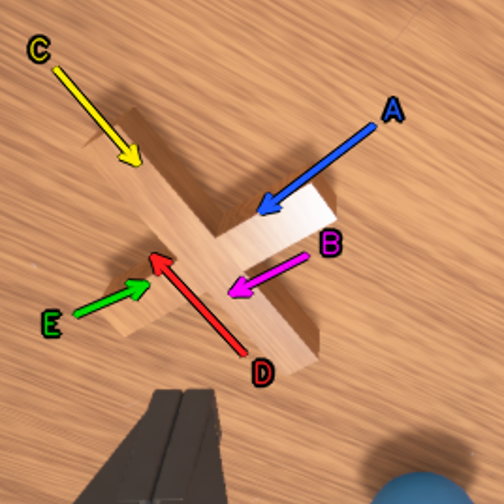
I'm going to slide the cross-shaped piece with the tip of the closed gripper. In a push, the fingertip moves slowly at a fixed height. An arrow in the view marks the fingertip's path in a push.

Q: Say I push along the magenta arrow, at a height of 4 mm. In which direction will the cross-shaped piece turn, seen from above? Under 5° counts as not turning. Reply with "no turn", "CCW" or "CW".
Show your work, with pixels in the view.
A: The push goes from (305, 255) to (232, 293).
In the view, it goes mostly left.
The center of mass is at (215, 252). Projected to the push's height, it's at (218, 244).
The push's line passes below the center of mass.
Pushing left, below the center of mass, turns it clockwise.
Answer: CW
